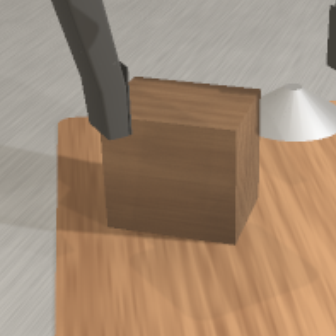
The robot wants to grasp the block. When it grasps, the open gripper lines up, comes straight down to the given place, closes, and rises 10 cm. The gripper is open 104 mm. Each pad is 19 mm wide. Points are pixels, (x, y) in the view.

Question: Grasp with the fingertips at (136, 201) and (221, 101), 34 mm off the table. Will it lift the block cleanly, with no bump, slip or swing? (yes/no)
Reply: yes
